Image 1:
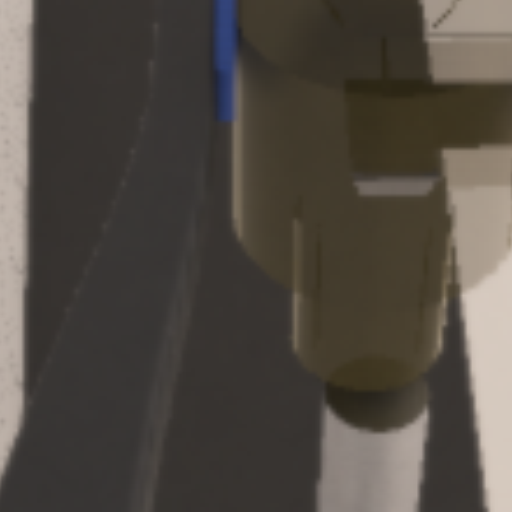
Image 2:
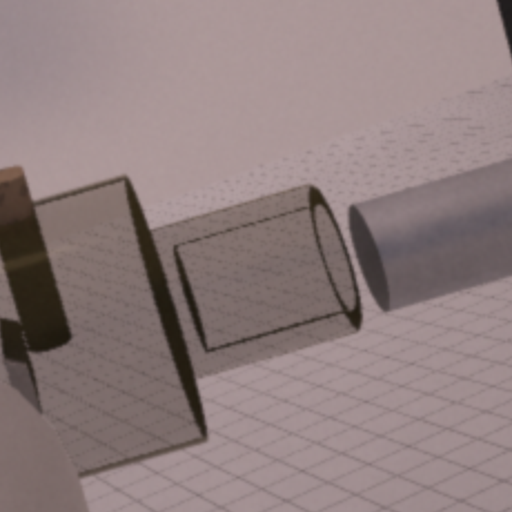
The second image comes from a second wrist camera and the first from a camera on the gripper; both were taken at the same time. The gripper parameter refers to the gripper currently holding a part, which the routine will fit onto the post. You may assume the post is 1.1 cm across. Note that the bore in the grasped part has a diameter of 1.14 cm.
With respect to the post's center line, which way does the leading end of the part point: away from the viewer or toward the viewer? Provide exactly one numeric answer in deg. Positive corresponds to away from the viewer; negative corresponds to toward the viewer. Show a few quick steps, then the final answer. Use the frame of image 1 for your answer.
If it were straight, the part would be seen about 45° from end-on
It's seen about 45° from end-on
Its tail end leans 45 - 45 = 0°
Answer: 0
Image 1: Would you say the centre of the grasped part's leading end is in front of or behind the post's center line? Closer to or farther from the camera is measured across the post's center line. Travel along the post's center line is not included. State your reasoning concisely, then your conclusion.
Image 1: leading end at x=366, y=338, post at x=377, y=393
Image 2: leading end at x=334, y=256, post at x=368, y=258
Let g be the gap along the axis, d the offset away from image 1's camera, and s the offset to the right in image 1
s ≈ -1.5 mm
In image 1 it looks 5.8 mm out along the axis: 0.68 g + 0.73 d = 5.8
In image 2 it looks 3.2 mm out along the axis: 0.98 g + 0.18 d - 0.08 s = 3.2
Solving: g = 2.0 mm, d = 6.1 mm
Answer: behind
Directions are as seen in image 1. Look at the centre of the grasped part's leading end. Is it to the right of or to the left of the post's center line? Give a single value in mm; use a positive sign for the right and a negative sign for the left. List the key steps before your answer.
Leading end at x=366, y=338, post at x=377, y=393
Gap along the axis ≈ 2.0 mm
Pushed straight on, it lands at x=365, y=351
Its miss has a component of 14.6 px to the left
Scale that way ≈ 9.44 px/mm
Offset = 14.6 / 9.44 = 1.5 mm
Answer: -1.5
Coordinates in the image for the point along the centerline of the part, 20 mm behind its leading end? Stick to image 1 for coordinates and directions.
x=376, y=198
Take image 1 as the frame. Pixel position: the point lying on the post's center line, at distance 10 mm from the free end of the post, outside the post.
x=382, y=327
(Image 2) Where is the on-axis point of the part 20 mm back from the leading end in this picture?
x=148, y=311
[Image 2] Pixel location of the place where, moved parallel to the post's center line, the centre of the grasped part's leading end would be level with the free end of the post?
x=353, y=251
